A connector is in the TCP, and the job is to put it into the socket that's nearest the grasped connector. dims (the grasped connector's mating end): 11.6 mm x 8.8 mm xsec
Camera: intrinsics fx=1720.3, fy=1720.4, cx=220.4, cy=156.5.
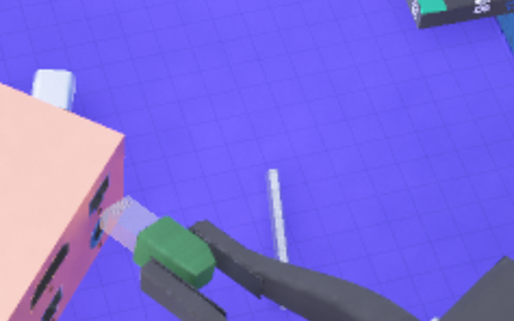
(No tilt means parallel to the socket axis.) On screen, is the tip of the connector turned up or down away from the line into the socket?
up
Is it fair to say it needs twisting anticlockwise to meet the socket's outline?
Yes
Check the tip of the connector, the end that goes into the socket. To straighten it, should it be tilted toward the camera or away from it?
Toward the camera
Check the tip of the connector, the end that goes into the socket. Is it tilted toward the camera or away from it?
Away from it
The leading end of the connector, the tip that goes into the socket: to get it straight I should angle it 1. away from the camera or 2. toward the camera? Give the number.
2
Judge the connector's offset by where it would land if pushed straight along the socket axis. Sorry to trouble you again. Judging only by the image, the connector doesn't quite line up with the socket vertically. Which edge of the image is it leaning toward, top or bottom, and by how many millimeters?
Bottom, 2.6 mm
